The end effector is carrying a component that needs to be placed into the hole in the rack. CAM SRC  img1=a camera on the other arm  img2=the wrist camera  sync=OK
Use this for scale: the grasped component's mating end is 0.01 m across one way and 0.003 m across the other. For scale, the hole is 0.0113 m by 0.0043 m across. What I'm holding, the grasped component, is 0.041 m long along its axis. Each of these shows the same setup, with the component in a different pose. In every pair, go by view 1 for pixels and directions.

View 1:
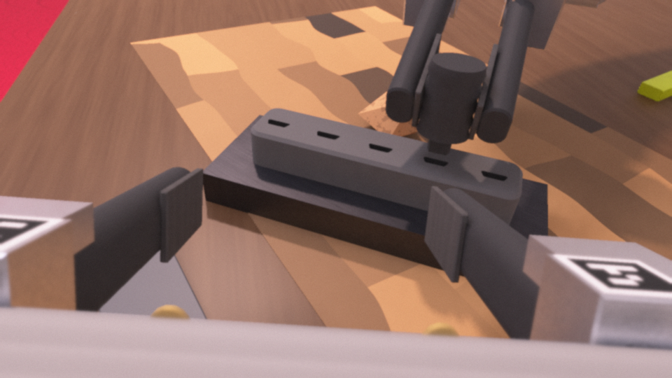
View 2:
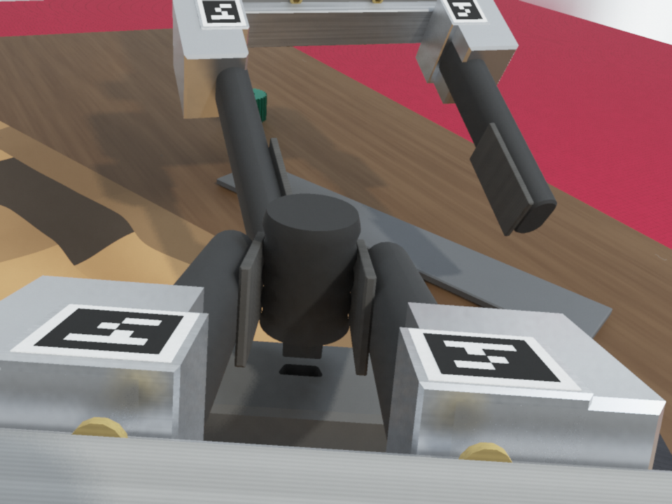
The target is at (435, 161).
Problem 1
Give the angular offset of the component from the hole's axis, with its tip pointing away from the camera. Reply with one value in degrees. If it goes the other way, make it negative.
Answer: 0
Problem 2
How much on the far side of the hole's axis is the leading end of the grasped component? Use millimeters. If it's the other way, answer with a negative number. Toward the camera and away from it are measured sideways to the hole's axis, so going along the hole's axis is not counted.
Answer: 0
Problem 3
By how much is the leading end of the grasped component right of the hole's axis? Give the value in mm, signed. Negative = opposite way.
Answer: 0

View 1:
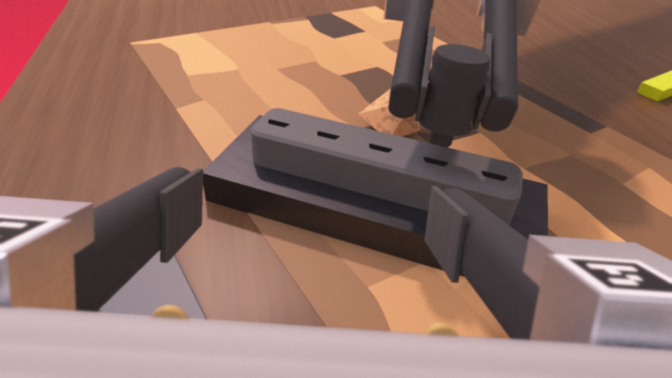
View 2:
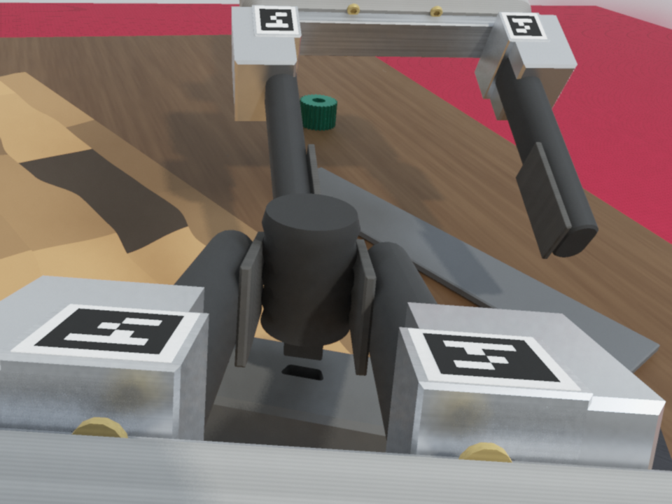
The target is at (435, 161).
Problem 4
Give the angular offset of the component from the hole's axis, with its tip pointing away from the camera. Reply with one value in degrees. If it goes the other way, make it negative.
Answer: 0
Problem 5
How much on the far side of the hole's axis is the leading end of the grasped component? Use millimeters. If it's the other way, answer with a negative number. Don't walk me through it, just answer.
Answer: 2
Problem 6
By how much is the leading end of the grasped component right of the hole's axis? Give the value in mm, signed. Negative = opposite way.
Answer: 0

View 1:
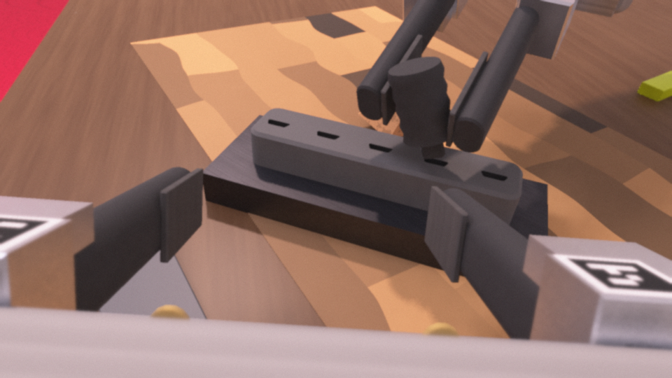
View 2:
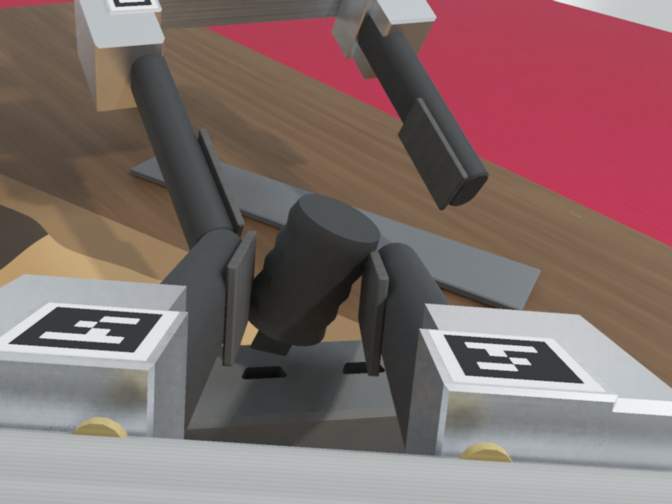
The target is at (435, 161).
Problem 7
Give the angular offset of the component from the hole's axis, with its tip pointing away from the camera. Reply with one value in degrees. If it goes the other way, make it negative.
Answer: -1
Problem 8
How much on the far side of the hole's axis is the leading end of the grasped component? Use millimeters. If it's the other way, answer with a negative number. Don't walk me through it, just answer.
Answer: -4
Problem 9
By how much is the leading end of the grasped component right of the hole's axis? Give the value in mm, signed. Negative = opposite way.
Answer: -1

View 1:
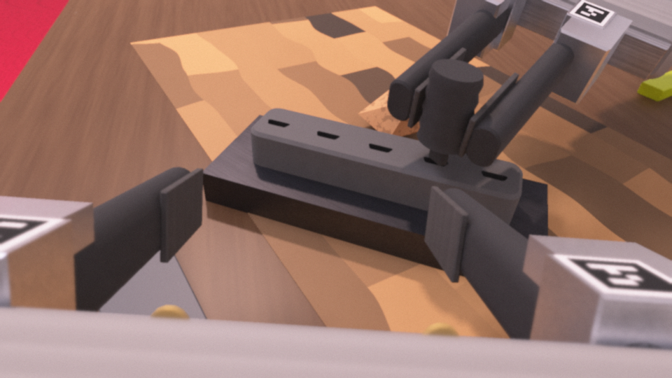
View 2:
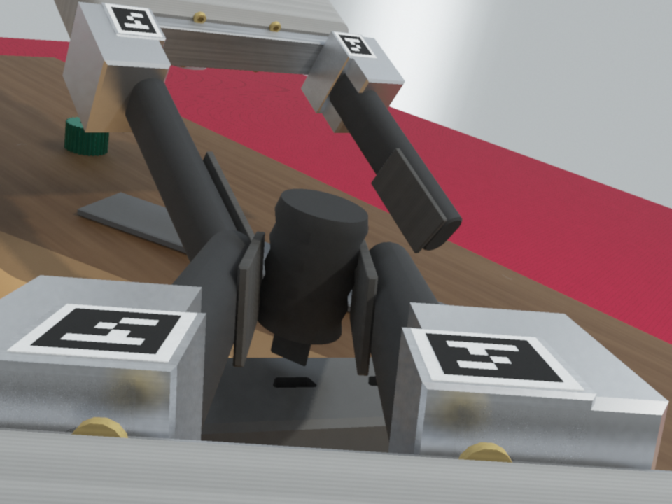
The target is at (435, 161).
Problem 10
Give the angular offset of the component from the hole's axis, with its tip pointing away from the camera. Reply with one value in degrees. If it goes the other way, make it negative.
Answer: 0
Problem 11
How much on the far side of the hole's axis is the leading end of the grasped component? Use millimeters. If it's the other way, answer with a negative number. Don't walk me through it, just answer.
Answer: -5

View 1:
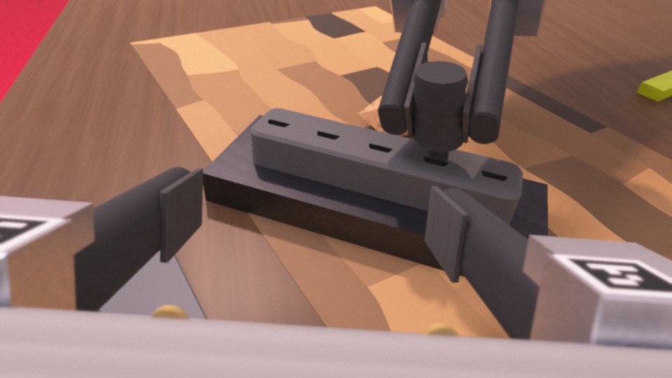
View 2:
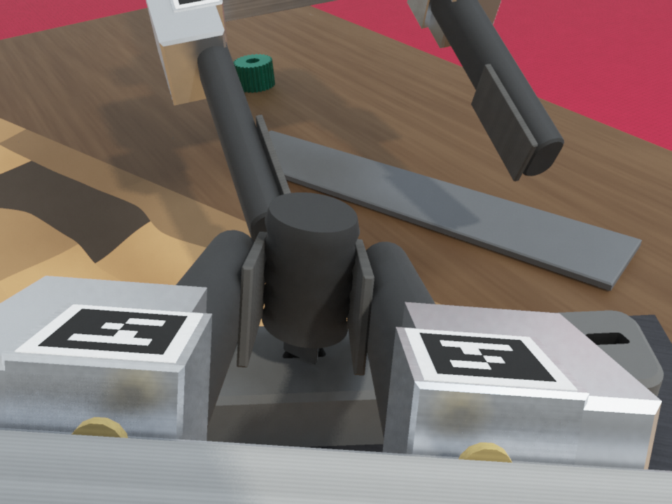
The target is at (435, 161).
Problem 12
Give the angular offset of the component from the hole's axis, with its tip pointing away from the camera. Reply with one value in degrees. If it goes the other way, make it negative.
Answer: 4
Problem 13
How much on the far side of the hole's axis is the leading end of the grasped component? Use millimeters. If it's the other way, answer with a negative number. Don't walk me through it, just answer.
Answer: 2
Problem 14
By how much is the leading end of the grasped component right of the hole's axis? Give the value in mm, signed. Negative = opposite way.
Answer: 0

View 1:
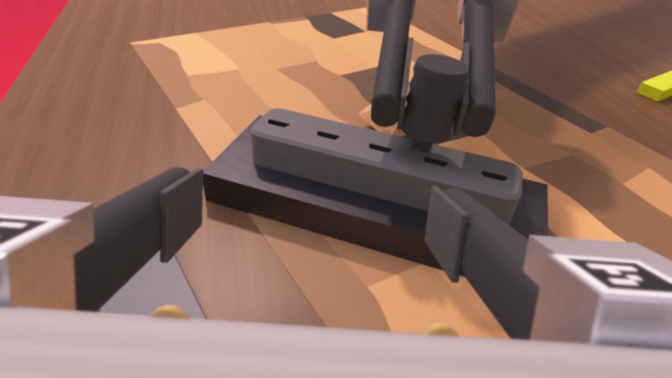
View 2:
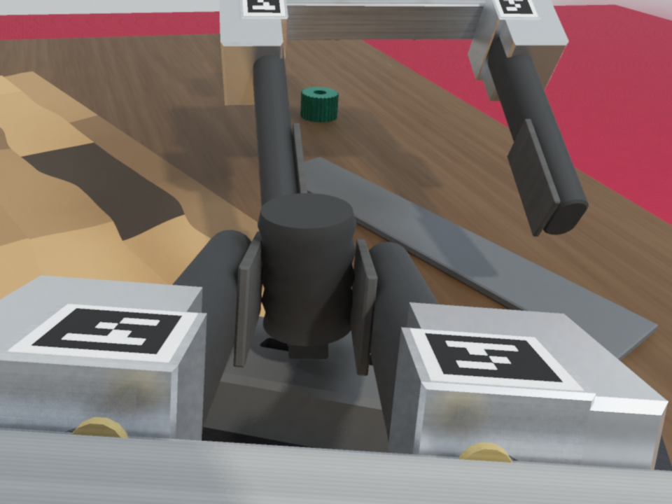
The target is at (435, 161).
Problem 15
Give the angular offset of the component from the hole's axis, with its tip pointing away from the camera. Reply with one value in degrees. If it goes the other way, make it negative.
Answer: 0
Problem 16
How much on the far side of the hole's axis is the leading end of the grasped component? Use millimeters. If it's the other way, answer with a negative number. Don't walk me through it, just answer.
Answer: 5
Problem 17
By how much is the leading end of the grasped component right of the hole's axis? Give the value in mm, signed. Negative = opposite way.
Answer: -8
